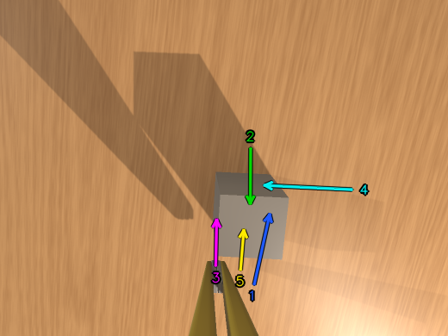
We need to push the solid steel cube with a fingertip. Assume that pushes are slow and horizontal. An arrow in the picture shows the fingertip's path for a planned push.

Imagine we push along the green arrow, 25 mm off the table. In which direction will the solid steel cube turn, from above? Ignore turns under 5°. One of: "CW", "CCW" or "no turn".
no turn

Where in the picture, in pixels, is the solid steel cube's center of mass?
(245, 211)

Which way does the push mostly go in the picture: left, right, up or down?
down
